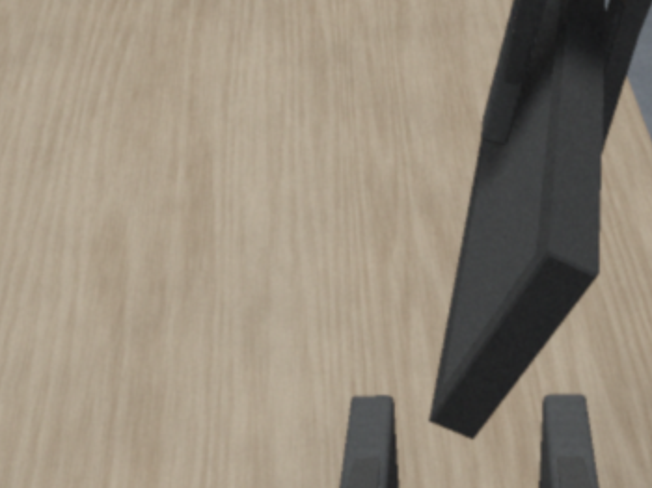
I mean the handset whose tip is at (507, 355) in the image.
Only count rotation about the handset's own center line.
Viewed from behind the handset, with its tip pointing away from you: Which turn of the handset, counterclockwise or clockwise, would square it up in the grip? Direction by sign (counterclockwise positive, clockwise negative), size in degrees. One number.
-13
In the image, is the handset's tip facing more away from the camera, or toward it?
Toward
